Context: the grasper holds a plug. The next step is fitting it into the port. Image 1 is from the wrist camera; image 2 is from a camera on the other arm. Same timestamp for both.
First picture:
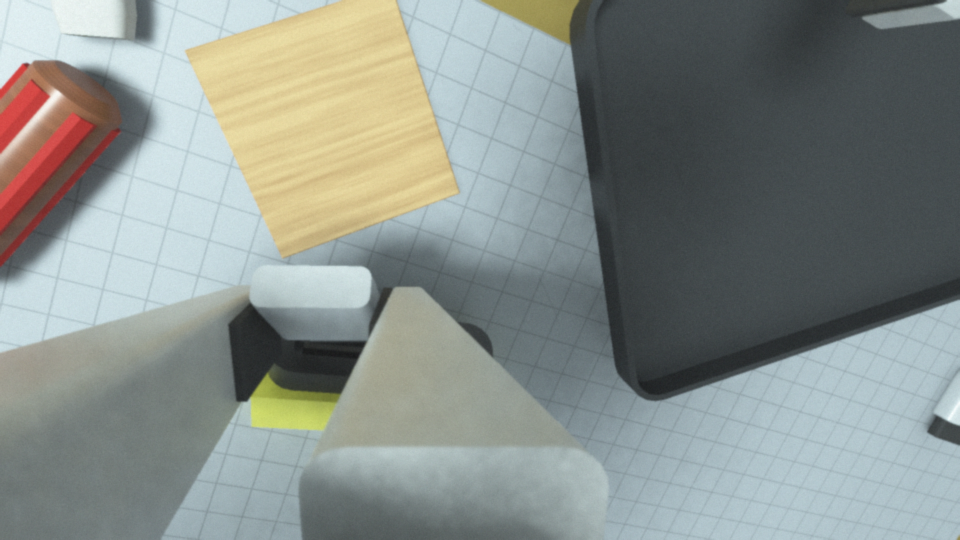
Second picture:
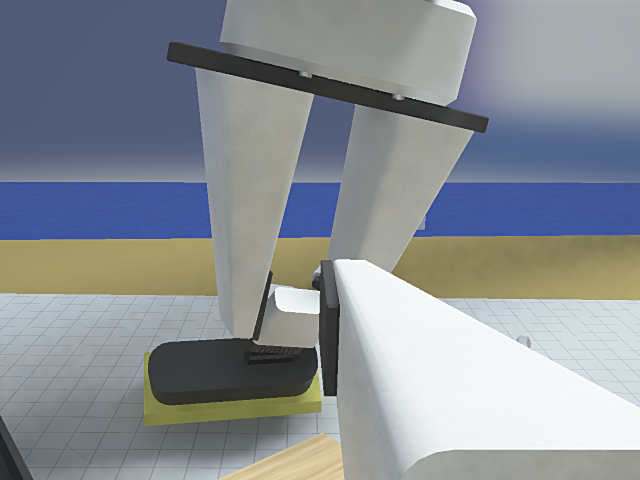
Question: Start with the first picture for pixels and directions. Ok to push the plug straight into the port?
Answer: Not yet. Swing the plug's rear end 15 deg right and 9 deg farther from the camera, pivoting on its tip. Then guide it straight in.
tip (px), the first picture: (340, 333)
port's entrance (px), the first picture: (335, 346)
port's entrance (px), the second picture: (271, 356)
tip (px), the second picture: (273, 347)
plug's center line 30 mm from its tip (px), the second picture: (304, 307)
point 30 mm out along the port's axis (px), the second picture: (279, 325)
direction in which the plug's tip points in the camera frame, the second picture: [-0.40, 0.57, 0.71]
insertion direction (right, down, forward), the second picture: [-0.15, 0.50, 0.85]
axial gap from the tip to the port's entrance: 9.8 mm
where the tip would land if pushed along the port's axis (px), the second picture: (271, 356)
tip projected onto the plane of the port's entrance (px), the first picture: (335, 346)
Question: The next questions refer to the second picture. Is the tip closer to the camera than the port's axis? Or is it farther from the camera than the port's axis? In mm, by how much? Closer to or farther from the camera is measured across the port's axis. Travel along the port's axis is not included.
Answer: closer, 0.1 mm
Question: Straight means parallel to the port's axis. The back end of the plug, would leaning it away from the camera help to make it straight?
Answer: No
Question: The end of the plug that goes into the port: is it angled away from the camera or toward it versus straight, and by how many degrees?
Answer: Toward the camera, 11°
